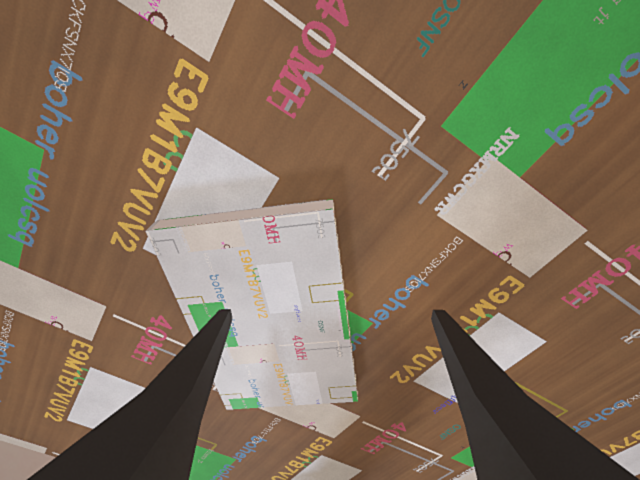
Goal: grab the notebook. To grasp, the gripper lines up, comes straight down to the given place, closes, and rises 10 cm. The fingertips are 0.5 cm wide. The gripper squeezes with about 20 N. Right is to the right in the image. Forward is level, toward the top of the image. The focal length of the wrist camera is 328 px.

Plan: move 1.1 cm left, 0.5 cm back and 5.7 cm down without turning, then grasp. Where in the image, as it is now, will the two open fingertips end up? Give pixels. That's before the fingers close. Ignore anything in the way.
(240, 237) and (372, 237)

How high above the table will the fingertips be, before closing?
0.5 cm

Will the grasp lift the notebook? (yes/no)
no
